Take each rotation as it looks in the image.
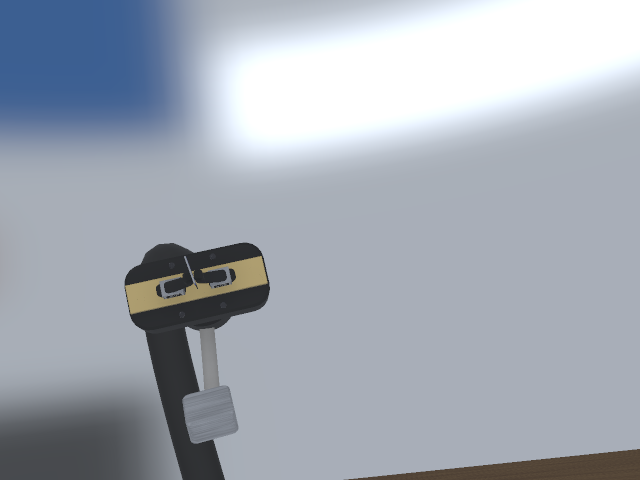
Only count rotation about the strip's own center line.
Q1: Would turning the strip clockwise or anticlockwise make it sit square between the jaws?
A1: clockwise
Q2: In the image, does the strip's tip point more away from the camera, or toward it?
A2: toward
